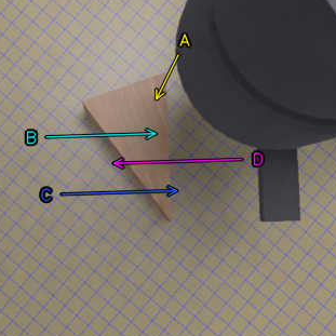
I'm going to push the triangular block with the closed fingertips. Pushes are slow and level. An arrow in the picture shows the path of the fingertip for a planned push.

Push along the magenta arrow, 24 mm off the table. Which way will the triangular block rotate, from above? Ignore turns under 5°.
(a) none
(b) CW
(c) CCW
b
